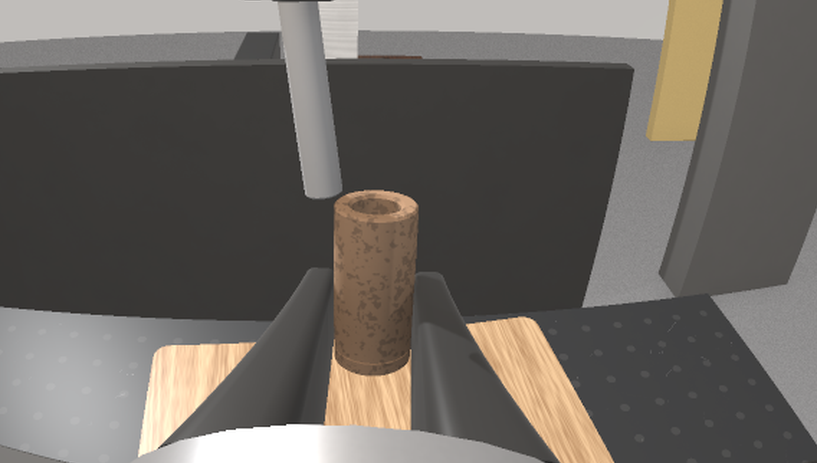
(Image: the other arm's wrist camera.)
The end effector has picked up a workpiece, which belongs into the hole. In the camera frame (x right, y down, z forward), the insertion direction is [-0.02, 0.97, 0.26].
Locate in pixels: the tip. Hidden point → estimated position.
[324, 193]

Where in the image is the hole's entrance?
[376, 204]

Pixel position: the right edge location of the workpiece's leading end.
[342, 191]

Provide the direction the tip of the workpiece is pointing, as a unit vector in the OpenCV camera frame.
[0.12, 0.96, 0.24]

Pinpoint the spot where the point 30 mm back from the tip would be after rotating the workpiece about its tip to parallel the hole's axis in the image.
[324, 17]

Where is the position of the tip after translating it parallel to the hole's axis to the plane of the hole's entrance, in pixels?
[324, 196]

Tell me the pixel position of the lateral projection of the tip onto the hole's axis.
[376, 201]

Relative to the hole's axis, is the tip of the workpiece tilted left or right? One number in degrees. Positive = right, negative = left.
+8

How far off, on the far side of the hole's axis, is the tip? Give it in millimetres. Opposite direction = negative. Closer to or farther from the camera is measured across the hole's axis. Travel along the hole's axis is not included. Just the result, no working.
+3.4

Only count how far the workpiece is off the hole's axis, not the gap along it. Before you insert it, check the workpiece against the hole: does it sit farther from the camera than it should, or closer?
Farther

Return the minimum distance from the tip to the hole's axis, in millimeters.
9.6 mm
